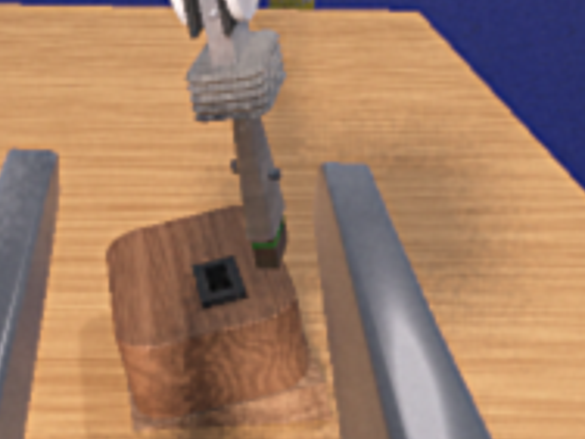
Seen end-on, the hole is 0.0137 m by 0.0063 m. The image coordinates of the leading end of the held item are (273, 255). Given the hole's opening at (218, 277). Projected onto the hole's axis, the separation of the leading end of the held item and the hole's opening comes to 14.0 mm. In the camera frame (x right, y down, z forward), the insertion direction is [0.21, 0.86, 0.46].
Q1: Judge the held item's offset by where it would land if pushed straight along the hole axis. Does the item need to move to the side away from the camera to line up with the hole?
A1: Yes

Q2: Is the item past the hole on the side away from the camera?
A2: No

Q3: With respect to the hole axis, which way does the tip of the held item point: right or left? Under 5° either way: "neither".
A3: neither

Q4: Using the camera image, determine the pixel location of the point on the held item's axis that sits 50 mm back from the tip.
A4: (235, 65)

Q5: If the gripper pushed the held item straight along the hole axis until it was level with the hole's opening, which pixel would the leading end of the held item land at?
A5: (282, 302)

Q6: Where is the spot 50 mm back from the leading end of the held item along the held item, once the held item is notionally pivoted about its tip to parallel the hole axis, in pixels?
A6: (235, 65)
